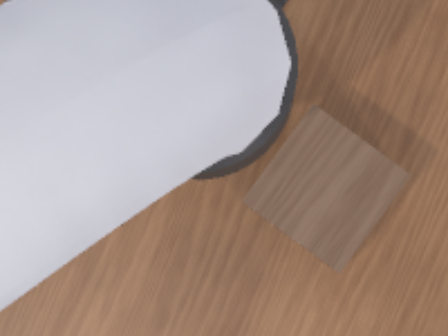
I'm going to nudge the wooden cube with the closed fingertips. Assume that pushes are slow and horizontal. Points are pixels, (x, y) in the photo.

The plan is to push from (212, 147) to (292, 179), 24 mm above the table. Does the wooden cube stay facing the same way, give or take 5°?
Yes
